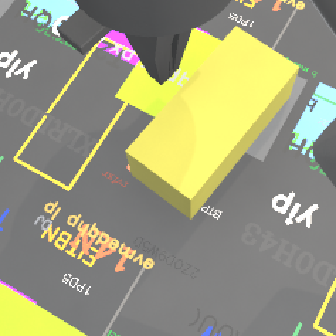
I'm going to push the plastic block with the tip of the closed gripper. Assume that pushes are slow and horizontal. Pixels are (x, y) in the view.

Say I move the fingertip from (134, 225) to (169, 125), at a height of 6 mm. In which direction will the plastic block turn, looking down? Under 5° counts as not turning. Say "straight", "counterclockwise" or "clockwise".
clockwise
